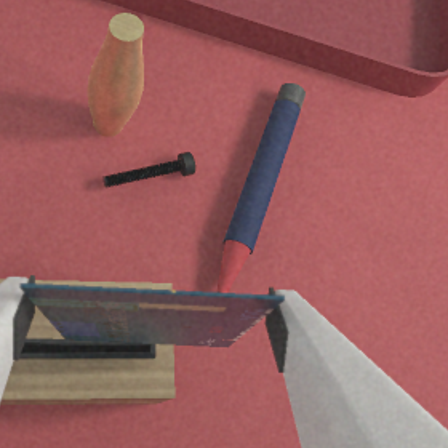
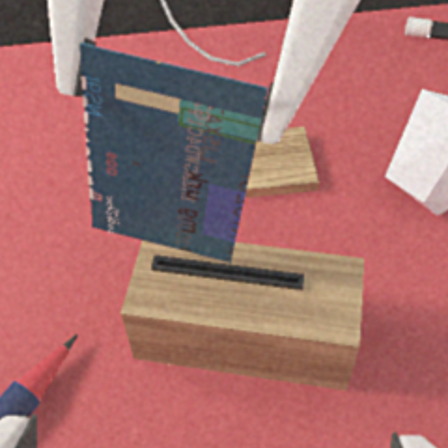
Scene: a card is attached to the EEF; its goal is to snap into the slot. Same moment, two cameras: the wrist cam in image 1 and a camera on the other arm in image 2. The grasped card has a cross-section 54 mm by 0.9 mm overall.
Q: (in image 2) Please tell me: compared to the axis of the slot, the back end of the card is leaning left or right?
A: Right
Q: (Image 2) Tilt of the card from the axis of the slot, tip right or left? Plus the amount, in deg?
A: 8 deg left
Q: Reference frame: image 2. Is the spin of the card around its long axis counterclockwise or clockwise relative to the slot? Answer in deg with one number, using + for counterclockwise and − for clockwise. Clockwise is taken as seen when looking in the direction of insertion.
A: -3
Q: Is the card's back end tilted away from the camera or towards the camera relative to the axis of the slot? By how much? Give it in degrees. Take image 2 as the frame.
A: 1 deg towards
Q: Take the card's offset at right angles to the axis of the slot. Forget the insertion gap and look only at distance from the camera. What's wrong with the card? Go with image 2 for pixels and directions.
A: Too far from the camera.
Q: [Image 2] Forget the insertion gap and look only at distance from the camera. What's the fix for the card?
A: Move it toward the camera.
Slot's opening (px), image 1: [71, 348]
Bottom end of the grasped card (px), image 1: [147, 342]
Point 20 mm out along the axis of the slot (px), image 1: [73, 340]
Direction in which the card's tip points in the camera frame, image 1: [-0.03, 0.47, 0.88]
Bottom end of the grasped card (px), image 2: [161, 244]
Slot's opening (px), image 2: [227, 270]
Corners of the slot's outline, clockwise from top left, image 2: [158, 259], [298, 277], [297, 282], [157, 263]
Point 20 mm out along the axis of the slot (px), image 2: [226, 239]
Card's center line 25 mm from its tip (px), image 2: [164, 203]
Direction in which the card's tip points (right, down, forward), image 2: [-0.11, 0.60, 0.79]
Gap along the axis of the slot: 12 mm
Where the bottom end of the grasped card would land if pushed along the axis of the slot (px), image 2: [164, 263]
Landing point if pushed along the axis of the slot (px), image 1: [142, 347]
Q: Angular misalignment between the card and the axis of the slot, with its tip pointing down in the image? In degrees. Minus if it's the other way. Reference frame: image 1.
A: -1
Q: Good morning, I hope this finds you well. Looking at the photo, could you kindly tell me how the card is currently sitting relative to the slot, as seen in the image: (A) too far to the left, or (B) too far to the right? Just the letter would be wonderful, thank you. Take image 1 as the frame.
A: B
